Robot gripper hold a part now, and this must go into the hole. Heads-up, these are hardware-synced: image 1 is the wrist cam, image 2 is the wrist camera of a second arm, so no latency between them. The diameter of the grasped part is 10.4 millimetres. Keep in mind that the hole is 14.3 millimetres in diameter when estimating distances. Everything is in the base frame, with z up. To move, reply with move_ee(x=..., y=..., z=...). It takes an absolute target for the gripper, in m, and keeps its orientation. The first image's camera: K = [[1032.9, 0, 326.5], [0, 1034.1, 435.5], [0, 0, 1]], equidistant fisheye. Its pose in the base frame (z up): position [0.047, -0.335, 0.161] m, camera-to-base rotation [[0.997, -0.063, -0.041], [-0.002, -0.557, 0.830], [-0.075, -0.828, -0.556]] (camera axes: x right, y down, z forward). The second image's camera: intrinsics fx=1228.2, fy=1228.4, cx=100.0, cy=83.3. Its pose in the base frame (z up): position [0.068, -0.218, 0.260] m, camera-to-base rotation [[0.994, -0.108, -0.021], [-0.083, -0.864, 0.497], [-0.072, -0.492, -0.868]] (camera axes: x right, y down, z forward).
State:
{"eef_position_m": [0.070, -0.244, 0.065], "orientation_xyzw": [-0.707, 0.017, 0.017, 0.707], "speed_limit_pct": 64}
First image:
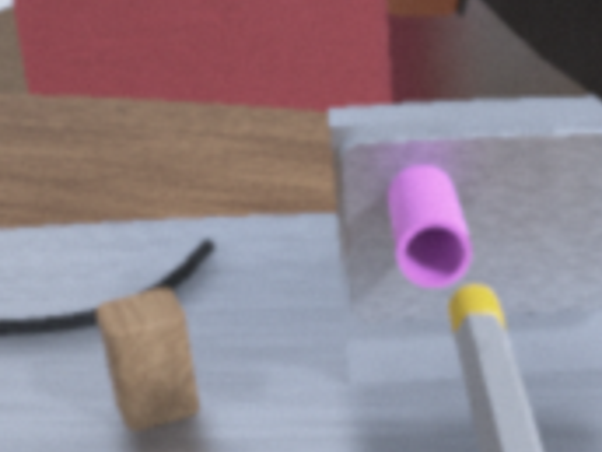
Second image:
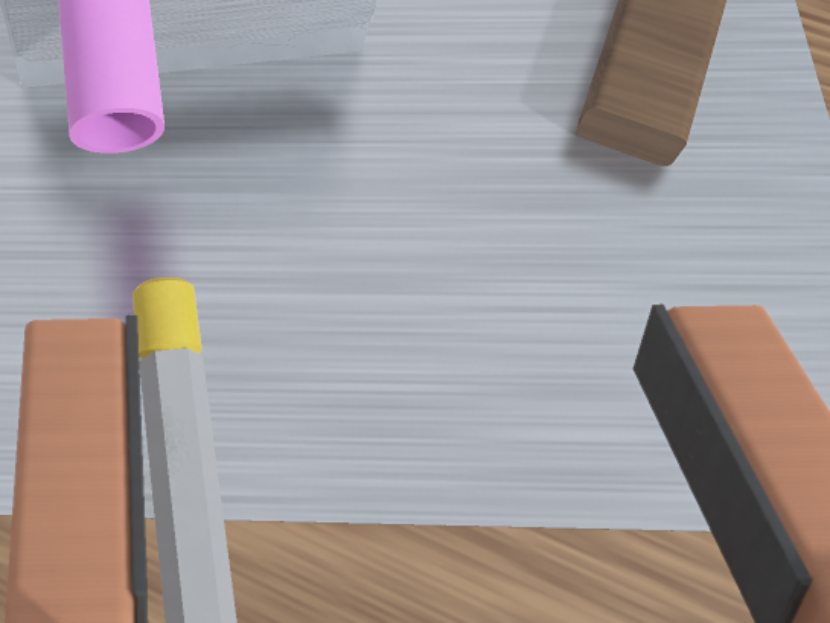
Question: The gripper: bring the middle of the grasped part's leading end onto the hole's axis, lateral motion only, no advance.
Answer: move_ee(x=0.065, y=-0.244, z=0.063)
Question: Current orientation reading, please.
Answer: [-0.707, 0.017, 0.017, 0.707]
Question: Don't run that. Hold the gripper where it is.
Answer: move_ee(x=0.070, y=-0.244, z=0.065)
